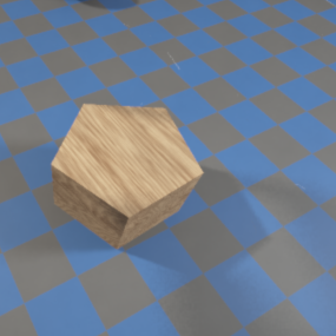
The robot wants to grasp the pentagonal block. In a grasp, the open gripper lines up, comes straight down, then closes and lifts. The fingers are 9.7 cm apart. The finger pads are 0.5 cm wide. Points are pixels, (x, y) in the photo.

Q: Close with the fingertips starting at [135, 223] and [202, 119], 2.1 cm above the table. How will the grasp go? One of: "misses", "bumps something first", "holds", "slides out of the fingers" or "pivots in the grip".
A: bumps something first
